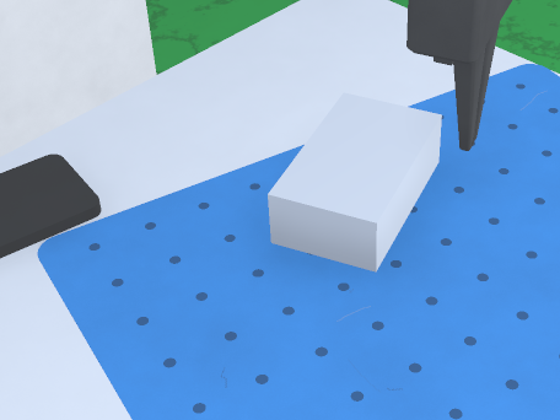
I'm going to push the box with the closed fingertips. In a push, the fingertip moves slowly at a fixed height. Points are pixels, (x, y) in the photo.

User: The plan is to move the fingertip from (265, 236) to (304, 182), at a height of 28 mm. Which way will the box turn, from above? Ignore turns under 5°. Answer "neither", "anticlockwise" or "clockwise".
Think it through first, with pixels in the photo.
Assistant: In the photo, it goes mostly up.
The center of mass is at (358, 177). Projected to the push's height, it's at (358, 165).
The push's line passes left of the center of mass.
Pushing up, left of the center of mass, turns it clockwise.
Answer: clockwise
